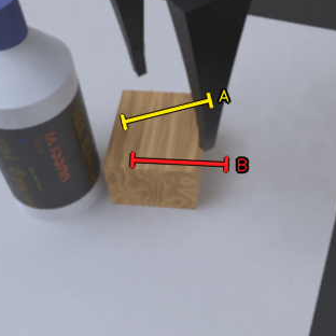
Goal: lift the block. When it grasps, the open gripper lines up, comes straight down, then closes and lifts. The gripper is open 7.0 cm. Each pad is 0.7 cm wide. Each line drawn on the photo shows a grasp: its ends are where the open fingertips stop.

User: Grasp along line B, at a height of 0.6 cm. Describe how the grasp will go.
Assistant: A finger hits the block on the way in.
